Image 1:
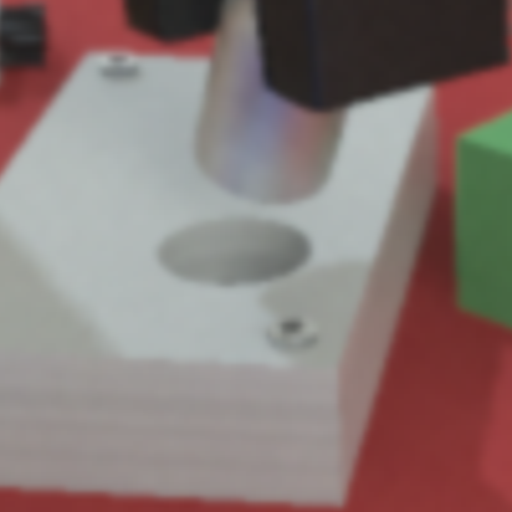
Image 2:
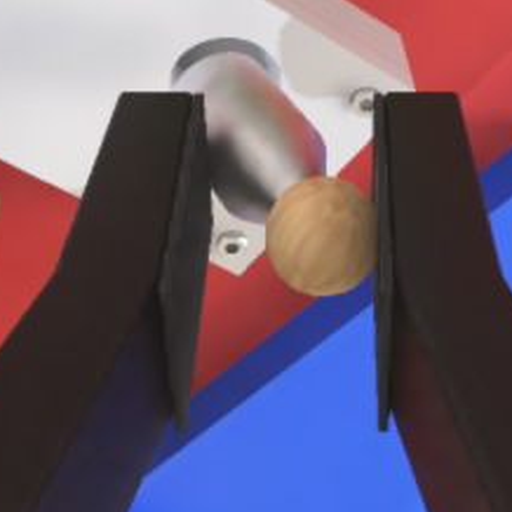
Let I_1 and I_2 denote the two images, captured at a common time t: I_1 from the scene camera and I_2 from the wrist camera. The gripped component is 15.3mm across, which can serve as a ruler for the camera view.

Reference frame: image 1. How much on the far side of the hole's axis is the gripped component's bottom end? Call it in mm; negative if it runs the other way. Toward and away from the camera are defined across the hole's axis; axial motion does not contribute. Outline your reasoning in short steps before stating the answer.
Image 1: leading end at [261, 159], hole at [234, 250]
Image 2: leading end at [217, 99], hole at [225, 84]
Let g be the gap along the axis, d the offset away from image 1's camera, and s the offset to the right in image 1
s ≈ 3.3 mm
In image 1 it looks 9.7 mm out along the axis: 0.9 g + 0.43 d = 9.7
In image 2 it looks -1.2 mm across the axis (right is positive): -0.9 d + 0.43 s = -1.2
Solving: g = 9.4 mm, d = 2.9 mm
Final answer: +2.9
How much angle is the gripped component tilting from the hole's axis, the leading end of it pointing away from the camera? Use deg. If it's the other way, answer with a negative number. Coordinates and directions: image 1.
+17
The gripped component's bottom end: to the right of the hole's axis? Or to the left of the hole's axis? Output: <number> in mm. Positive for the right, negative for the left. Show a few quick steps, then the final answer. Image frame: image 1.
Leading end at [261, 159], hole at [234, 250]
Gap along the axis ≈ 9.3 mm
Pushed straight in, it lands at [265, 237]
Its miss has a component of 30.7 px to the right
Scale that way ≈ 9.2 px/mm
Offset = 30.7 / 9.2 = 3.3 mm
Final answer: +3.3
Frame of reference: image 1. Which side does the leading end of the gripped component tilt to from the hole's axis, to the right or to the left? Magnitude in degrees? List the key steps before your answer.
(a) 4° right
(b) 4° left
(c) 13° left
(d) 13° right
Leading end at [261, 159]
10 mm back along its center line: [279, 88]
If it were straight, that would be at [256, 73]
The difference has a component of 21.6 px to the right
At about 9.53 px/mm, that's 21.6 / 9.53 = 2.3 mm
Its back end leans asin(2.3 / 10) = 13° that way, so its leading end points to the left
Final answer: c
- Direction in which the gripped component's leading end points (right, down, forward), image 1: [-0.29, 0.67, 0.68]
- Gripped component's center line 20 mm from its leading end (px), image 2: [276, 174]
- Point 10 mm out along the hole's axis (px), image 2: [227, 125]
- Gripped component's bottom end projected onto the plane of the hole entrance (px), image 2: [216, 61]
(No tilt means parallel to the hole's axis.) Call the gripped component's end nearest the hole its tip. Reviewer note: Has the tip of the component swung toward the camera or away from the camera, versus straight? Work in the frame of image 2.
The tip has swung 5° away from the camera.
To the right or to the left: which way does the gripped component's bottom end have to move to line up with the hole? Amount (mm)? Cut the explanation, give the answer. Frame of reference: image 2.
1.2 mm right
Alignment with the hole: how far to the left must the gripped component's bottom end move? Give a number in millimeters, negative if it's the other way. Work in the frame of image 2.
-1.2
